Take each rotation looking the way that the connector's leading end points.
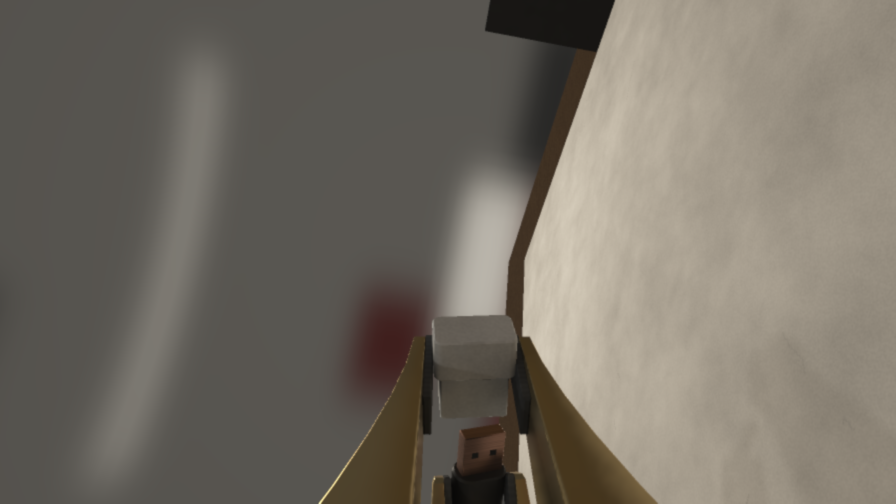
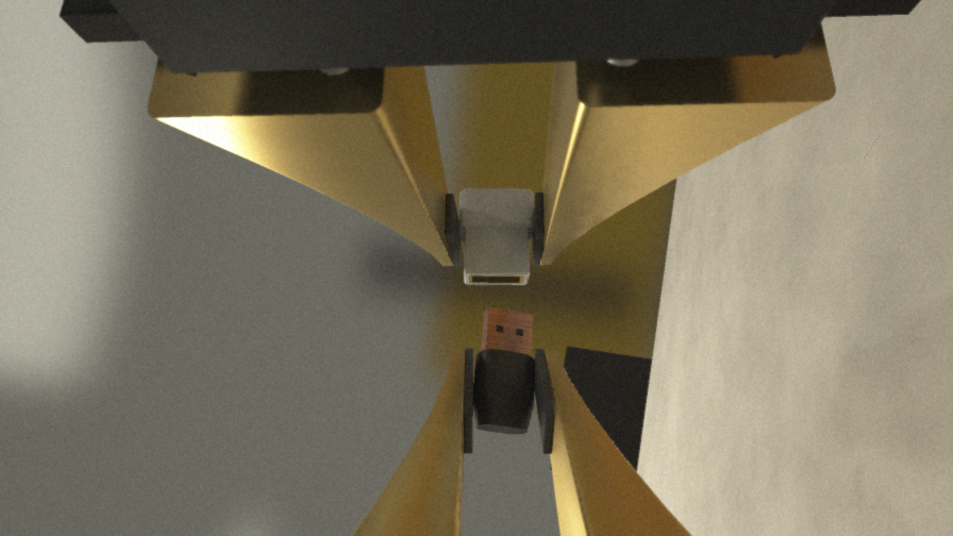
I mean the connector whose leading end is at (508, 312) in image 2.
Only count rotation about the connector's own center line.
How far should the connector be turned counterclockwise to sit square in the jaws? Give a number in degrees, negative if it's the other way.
16
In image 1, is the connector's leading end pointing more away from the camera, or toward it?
Toward
